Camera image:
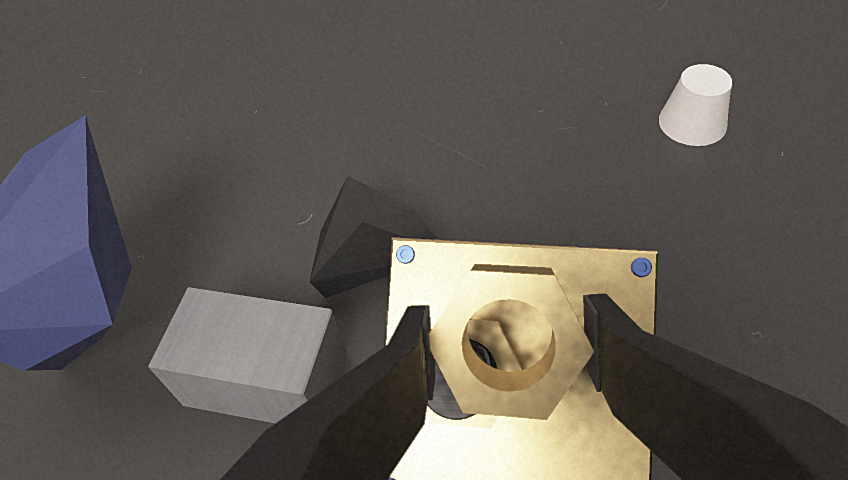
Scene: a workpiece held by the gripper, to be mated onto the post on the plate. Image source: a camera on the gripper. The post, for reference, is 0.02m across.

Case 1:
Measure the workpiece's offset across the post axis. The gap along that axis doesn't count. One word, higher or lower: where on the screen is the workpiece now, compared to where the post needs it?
higher

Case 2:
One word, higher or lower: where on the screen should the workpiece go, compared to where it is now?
lower

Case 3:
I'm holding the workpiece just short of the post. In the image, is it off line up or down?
up

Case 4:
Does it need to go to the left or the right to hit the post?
left

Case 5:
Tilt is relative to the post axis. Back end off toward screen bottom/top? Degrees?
Toward screen bottom, 10°

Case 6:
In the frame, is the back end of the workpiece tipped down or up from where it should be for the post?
down

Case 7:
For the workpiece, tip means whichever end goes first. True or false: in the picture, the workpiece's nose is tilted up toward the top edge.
True
